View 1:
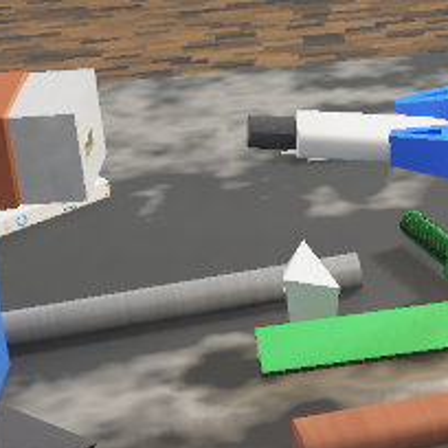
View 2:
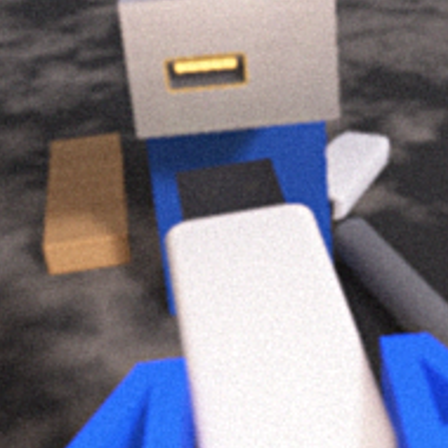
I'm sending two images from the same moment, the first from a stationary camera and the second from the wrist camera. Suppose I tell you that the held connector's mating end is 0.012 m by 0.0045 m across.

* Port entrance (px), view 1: (88, 143)
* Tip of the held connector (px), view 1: (247, 131)
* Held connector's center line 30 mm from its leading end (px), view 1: (368, 137)
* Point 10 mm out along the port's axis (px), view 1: (128, 141)
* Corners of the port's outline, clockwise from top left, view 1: (90, 125), (93, 144), (86, 162), (83, 143)
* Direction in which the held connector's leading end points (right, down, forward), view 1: [-0.99, -0.03, -0.10]
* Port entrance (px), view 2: (206, 72)
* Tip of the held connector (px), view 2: (224, 178)
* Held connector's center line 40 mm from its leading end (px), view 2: (290, 424)
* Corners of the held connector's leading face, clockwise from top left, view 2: (174, 171), (270, 156), (273, 185), (178, 200)
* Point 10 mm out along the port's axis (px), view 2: (207, 94)
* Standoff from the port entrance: 39.6 mm
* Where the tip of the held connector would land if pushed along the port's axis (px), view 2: (214, 71)
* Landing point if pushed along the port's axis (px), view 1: (89, 141)
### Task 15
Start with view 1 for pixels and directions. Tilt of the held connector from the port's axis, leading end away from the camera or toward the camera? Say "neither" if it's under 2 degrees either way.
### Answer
Toward
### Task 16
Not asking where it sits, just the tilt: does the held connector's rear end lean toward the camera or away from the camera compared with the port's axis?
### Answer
Away
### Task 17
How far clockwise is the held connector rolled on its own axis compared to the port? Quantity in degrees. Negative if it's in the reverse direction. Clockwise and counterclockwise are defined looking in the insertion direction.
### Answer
-0.9
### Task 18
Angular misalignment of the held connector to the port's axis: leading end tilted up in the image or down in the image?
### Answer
Up
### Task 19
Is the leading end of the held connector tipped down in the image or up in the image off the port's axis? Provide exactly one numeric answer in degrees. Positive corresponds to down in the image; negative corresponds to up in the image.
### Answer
-6.6
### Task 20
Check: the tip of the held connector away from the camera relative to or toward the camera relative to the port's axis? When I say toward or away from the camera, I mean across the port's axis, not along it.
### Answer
Away
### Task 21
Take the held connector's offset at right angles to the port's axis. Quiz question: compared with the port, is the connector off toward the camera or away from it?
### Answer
Away from it
